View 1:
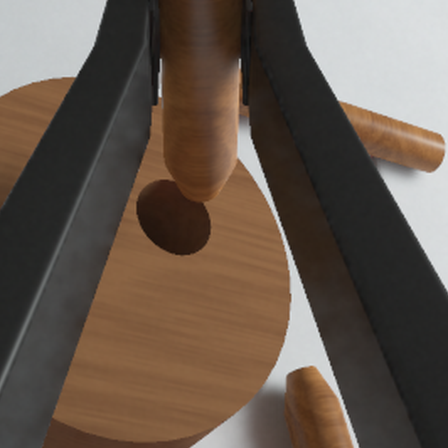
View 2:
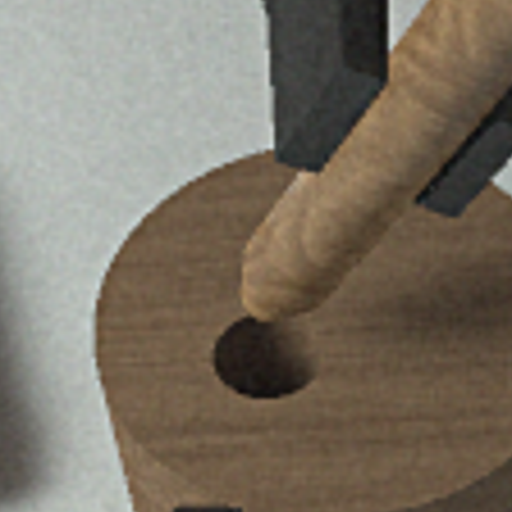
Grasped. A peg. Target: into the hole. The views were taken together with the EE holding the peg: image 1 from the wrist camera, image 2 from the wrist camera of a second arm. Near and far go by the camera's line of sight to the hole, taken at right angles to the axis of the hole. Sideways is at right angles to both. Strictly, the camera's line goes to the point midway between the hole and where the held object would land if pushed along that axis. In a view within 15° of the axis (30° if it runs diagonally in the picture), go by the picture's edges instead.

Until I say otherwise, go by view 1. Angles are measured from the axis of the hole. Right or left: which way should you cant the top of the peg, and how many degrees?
Right, 26.3 degrees
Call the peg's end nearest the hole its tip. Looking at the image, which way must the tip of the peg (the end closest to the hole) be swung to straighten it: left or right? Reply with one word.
left
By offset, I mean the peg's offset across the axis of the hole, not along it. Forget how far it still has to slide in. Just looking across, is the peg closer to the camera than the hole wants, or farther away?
closer
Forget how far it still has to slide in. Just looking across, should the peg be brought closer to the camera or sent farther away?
farther away
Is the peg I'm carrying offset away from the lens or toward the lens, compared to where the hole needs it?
It's offset toward the lens.
